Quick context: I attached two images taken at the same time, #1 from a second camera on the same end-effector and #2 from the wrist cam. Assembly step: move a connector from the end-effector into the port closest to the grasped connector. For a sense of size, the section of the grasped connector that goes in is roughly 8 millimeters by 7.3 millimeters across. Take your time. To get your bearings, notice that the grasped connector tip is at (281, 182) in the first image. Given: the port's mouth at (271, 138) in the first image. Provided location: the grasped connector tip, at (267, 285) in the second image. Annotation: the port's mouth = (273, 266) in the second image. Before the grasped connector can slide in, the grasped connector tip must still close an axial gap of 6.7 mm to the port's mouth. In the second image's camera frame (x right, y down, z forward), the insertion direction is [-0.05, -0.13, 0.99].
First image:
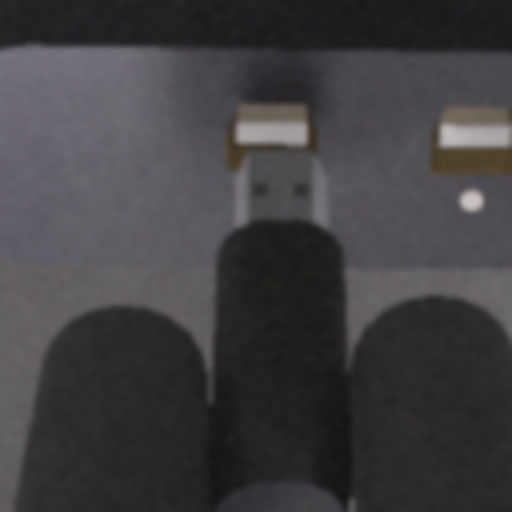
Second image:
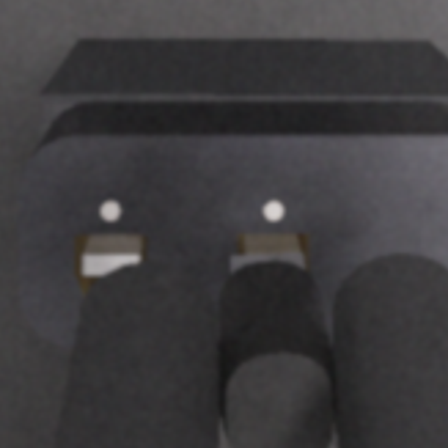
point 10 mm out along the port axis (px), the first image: (271, 208)
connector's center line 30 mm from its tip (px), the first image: (280, 430)
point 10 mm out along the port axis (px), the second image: (276, 290)
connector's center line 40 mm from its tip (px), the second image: (279, 413)
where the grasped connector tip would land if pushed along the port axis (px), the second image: (265, 269)
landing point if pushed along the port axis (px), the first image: (281, 135)
